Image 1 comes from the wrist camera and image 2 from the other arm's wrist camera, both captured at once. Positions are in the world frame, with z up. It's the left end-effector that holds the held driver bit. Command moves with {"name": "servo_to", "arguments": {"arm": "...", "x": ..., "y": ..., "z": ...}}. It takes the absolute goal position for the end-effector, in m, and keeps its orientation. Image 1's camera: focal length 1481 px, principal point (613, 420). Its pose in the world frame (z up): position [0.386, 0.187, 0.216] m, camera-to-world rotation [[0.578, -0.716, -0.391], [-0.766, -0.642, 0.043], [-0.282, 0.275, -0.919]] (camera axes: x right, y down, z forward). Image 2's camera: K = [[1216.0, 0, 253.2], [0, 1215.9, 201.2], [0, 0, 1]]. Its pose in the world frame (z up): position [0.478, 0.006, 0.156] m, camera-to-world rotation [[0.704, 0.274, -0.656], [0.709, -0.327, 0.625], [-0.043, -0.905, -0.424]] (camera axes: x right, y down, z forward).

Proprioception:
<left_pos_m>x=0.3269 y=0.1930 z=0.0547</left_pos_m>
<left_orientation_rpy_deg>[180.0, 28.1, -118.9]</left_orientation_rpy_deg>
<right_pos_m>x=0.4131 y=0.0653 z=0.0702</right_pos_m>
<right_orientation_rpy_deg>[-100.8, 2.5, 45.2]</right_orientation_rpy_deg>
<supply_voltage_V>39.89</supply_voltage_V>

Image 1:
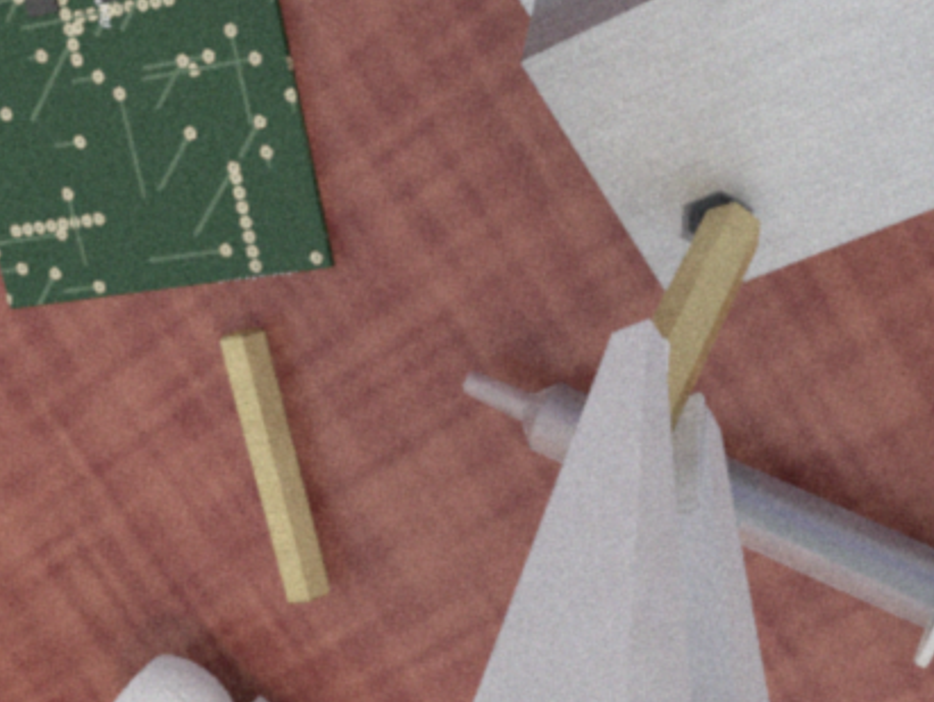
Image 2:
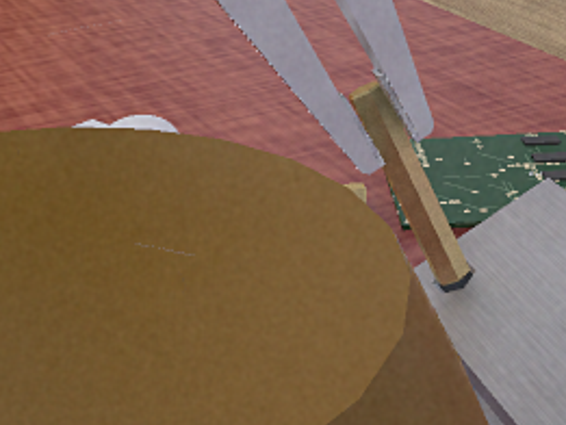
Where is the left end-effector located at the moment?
x=0.3269 y=0.1930 z=0.0547
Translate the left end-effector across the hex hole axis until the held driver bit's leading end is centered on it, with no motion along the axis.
{"name": "servo_to", "arguments": {"arm": "left", "x": 0.3249, "y": 0.1944, "z": 0.0548}}
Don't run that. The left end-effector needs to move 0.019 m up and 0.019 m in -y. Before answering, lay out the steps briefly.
Now at x=0.3269 y=0.1930 z=0.0547
Move by x=0.0000 y=-0.0190 z=0.0190
x: 0.3269 + 0.0000 = 0.3269
y: 0.1930 - 0.0190 = 0.1740
z: 0.0547 + 0.0190 = 0.0737
Answer: {"name": "servo_to", "arguments": {"arm": "left", "x": 0.3269, "y": 0.1740, "z": 0.0737}}
